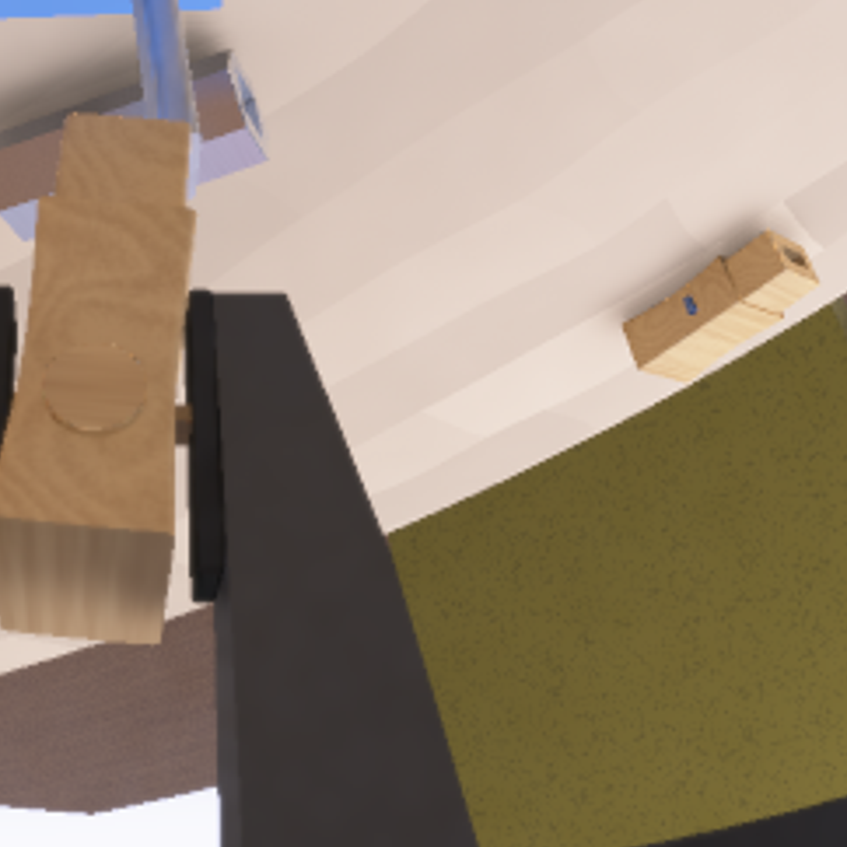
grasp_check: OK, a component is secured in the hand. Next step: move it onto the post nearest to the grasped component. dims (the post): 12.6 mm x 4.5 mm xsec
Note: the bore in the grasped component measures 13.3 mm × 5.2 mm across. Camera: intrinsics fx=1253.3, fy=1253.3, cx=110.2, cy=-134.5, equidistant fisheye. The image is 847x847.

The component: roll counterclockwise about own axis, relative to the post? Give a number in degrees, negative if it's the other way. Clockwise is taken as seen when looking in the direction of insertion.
0
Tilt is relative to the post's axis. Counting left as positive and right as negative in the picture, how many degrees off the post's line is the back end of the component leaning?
9°
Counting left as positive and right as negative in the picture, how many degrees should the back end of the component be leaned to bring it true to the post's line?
-9°
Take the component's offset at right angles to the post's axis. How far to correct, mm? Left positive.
-5.8 mm
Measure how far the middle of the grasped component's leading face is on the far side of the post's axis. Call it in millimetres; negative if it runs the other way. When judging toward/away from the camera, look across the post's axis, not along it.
-1.7
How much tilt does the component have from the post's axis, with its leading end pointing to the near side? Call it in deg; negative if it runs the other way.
-4
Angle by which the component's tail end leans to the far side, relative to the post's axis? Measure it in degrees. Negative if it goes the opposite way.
-4
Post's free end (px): (178, 168)
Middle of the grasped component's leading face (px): (126, 182)
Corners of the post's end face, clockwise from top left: (160, 133), (202, 131), (194, 201), (155, 204)
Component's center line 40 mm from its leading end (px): (87, 518)
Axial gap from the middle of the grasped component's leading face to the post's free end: 2.2 mm
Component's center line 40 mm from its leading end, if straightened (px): (164, 528)
